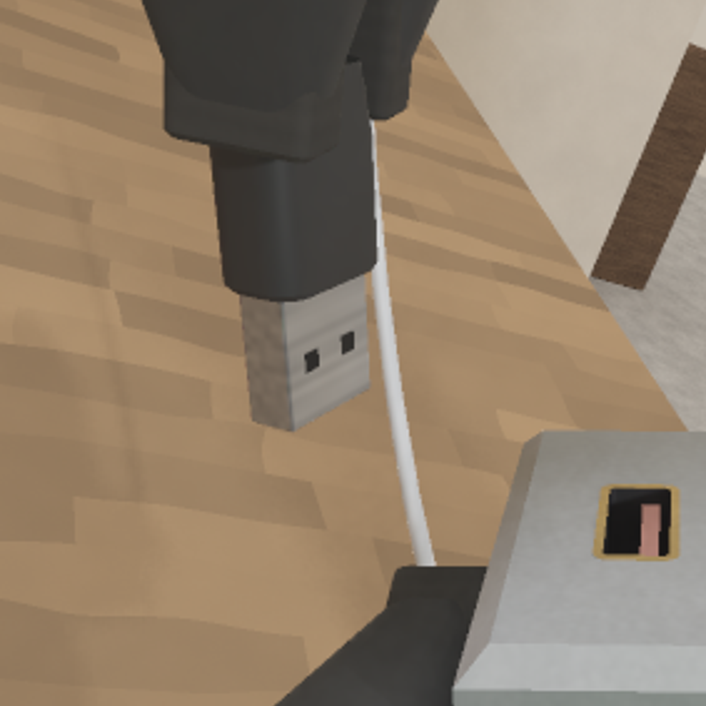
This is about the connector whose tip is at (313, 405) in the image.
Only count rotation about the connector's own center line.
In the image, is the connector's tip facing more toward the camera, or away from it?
Away
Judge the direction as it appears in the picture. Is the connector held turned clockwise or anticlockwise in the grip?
Clockwise
